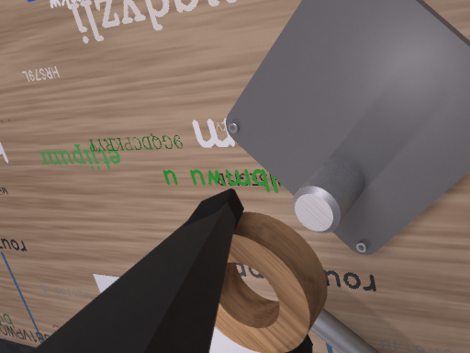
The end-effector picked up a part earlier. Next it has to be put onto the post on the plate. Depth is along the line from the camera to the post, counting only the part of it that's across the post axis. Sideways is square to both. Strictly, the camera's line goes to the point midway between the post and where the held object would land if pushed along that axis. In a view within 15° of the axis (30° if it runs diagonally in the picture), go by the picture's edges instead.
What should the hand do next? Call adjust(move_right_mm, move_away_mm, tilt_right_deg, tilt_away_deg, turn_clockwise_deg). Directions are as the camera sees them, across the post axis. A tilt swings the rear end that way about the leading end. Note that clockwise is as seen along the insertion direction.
adjust(-0.4, 0.8, 0, 0, 0)
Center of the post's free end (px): (313, 212)
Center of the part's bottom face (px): (266, 270)
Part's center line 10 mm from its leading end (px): (247, 292)
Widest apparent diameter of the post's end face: 42 px
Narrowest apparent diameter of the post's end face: 32 px
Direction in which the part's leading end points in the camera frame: [0.41, -0.35, 0.84]
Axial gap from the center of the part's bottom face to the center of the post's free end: 33.4 mm
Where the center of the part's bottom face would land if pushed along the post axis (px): (315, 212)
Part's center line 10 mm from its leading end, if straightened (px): (247, 292)
